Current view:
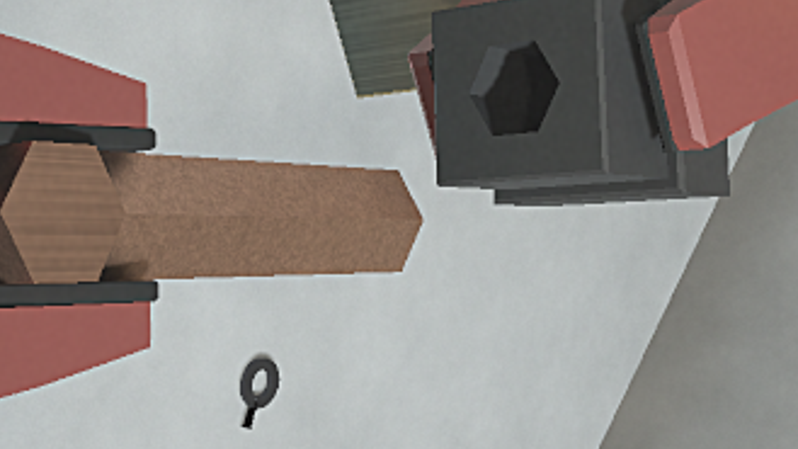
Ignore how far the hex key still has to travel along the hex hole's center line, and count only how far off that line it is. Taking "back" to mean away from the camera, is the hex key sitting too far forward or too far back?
too far forward

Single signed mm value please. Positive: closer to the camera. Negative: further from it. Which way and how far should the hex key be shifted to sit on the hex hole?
-1.2

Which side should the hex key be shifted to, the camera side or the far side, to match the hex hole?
The far side, 1.2 mm.

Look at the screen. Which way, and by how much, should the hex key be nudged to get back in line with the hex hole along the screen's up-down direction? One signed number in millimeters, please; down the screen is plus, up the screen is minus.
-12.8 mm

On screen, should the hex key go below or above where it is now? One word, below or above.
above
